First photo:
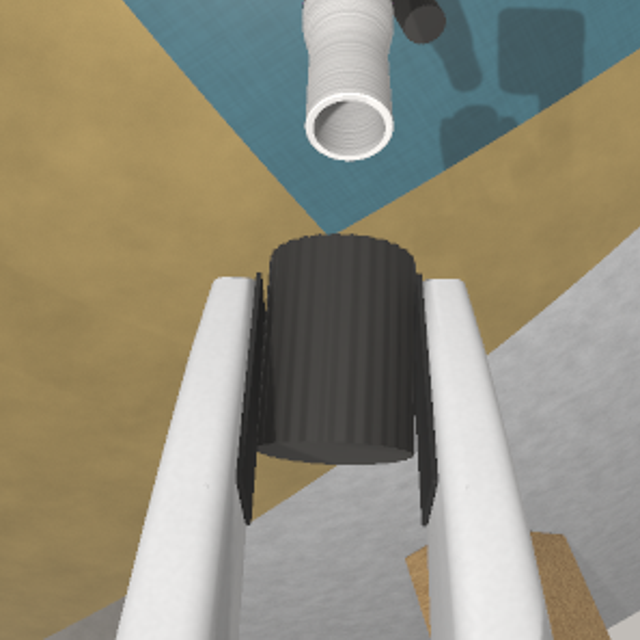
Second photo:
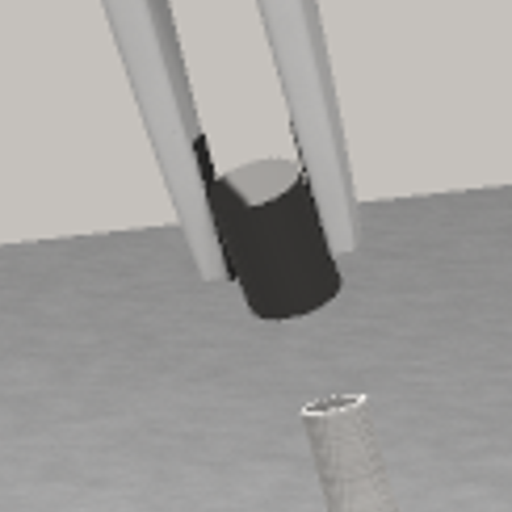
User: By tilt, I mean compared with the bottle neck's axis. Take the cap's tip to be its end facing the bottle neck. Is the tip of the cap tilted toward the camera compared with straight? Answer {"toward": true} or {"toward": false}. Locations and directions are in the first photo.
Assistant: {"toward": true}

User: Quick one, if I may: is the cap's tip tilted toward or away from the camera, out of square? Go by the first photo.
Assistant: Toward

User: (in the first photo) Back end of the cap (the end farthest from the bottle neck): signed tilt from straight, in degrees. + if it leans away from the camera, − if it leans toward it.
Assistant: 19.0°

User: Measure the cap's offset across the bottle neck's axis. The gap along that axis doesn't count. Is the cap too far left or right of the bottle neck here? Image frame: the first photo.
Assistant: left

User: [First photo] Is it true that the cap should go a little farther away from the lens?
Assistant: No

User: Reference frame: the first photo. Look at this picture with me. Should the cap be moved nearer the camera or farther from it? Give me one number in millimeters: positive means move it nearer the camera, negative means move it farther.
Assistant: +4 mm

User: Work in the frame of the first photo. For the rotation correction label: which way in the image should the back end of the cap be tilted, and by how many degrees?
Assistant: Right, 2.2°
